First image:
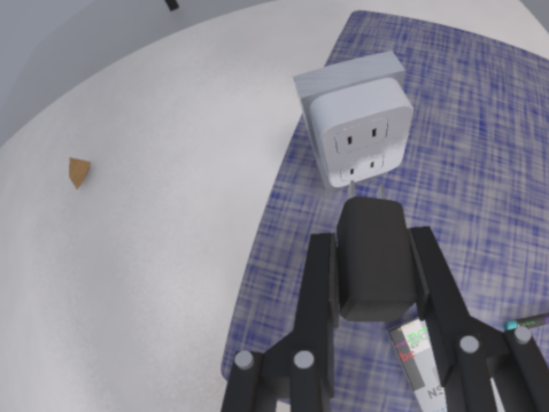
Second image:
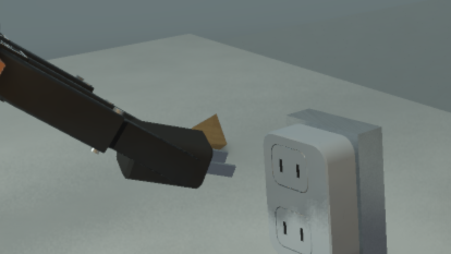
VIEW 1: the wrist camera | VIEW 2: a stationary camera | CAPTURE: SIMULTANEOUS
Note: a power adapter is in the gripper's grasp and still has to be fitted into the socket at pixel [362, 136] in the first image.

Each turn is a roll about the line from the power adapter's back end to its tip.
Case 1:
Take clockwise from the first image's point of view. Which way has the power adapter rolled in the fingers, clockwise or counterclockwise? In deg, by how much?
Clockwise, 16 deg
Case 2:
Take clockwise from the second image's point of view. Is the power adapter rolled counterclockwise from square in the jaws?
No
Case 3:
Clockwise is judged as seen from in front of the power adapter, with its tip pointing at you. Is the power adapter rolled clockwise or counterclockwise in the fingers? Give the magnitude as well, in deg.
Counterclockwise, 16 deg
